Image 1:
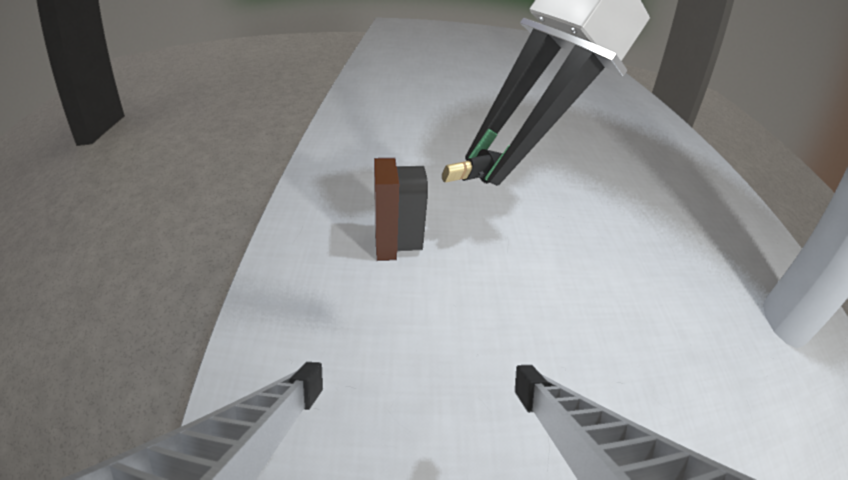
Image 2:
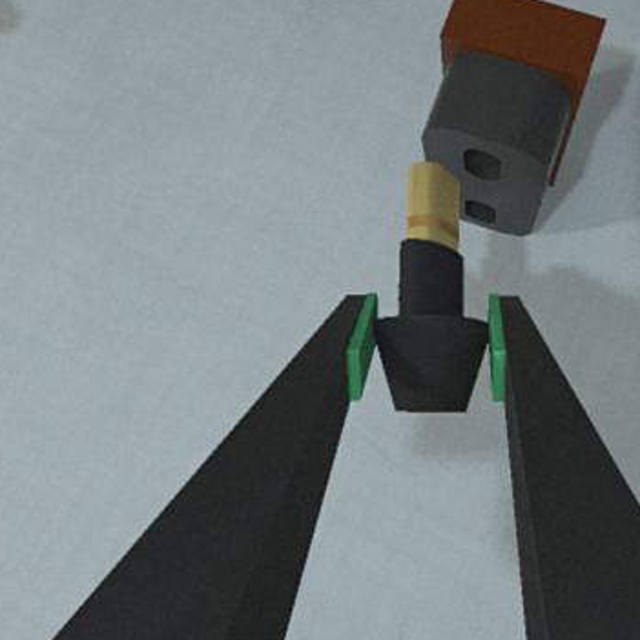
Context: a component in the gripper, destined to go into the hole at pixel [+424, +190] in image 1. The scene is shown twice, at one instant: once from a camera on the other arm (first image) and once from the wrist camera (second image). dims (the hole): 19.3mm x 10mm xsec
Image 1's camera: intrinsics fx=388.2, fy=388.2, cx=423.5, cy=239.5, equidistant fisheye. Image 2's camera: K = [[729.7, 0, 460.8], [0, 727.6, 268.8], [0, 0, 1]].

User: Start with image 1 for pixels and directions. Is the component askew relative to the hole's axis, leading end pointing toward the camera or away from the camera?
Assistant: toward

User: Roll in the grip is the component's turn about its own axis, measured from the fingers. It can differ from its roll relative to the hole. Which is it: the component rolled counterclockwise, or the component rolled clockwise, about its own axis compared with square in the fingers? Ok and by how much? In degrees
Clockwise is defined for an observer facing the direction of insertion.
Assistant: counterclockwise, 22°

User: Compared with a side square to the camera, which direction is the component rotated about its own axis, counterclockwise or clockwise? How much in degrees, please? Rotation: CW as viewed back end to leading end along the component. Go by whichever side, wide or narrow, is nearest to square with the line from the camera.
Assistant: clockwise, 32°

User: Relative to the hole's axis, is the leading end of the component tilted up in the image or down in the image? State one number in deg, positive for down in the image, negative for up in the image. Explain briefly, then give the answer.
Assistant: Leading end at (445, 174)
30 mm back along its center line: (479, 167)
If it were straight, that would be at (484, 173)
The difference has a component of 6.8 px up in the image
At about 1.33 px/mm, that's 6.8 / 1.33 = 5.1 mm
Its back end leans asin(5.1 / 30) = 10° that way, so its leading end points down in the image
Answer: 10

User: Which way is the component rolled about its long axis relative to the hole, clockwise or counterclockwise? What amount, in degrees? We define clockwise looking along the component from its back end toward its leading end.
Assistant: counterclockwise, 22°

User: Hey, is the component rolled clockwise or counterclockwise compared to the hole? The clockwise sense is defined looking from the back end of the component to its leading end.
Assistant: counterclockwise

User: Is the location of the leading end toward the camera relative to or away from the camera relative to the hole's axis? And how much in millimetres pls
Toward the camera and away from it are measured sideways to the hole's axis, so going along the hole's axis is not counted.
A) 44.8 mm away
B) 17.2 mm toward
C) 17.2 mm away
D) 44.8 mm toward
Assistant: B

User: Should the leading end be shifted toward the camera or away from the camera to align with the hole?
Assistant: away
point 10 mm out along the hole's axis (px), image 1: (437, 190)
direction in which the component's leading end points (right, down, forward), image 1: [-0.90, 0.24, -0.37]
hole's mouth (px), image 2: (482, 165)
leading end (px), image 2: (434, 174)
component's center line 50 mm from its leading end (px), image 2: (431, 398)
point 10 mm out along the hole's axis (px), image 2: (469, 200)
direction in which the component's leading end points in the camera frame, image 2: [0.01, -0.97, 0.23]
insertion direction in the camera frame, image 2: [0.32, -0.92, 0.21]
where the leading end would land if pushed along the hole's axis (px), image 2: (453, 124)
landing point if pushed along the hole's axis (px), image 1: (427, 174)

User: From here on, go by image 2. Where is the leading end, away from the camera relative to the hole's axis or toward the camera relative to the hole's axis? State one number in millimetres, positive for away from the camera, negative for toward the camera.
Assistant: -18.7
